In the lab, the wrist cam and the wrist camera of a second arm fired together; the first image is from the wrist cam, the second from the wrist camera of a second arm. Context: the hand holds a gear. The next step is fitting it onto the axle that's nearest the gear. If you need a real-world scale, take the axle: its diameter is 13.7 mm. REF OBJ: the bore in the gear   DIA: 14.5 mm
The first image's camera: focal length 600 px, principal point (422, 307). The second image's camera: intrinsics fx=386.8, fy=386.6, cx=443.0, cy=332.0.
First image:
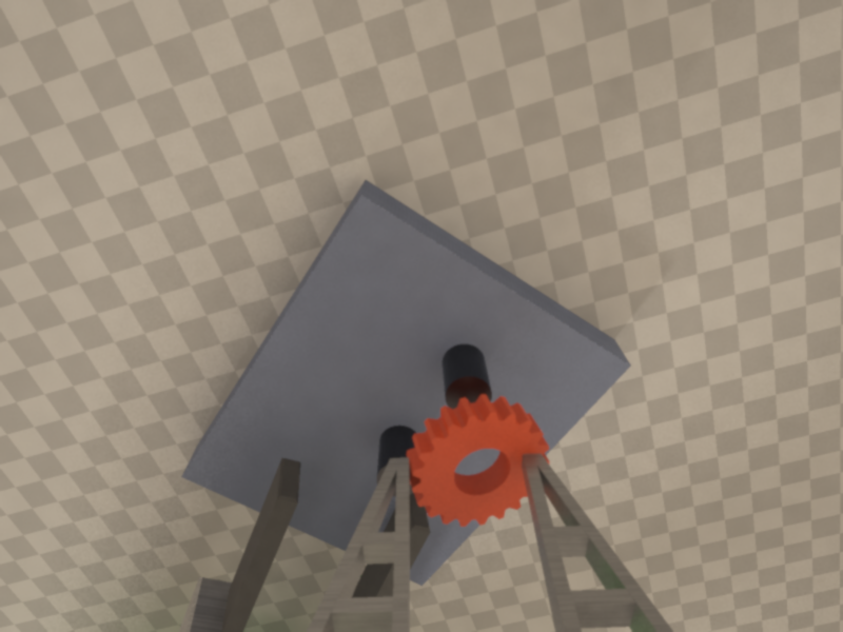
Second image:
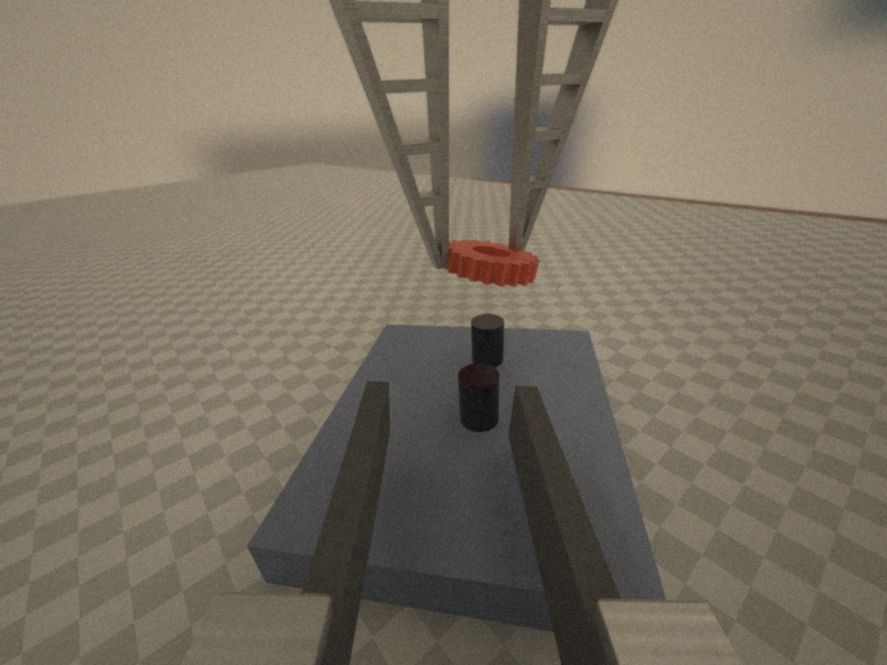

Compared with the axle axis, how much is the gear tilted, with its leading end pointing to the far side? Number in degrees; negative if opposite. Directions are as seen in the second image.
-6
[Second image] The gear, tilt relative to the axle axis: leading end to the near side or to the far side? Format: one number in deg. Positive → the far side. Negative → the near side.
-6
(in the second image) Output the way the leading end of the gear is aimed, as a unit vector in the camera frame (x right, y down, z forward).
[-0.13, 0.90, 0.42]
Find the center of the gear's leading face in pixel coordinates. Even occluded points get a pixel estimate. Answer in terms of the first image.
(473, 452)
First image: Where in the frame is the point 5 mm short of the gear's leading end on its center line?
(479, 465)
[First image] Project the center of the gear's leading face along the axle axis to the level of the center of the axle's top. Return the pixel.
(466, 401)
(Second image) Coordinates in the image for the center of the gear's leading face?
(488, 270)
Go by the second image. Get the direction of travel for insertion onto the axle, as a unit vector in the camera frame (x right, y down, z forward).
[0.06, 0.87, 0.50]
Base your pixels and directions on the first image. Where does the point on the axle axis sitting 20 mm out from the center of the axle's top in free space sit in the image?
(475, 440)
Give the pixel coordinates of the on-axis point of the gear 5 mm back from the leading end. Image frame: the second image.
(490, 257)
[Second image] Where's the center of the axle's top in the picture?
(487, 321)
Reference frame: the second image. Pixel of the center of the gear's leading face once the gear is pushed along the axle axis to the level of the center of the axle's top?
(488, 323)
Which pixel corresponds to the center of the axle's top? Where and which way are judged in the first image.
(468, 396)
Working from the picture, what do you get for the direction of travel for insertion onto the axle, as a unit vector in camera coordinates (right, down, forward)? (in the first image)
[-0.02, -0.44, 0.90]
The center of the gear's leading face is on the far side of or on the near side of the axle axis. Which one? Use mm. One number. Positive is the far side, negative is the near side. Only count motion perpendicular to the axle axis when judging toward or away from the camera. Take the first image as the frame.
1.7
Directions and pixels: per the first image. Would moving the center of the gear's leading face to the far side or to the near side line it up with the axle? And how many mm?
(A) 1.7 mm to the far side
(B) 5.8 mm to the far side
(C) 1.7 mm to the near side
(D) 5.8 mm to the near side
C
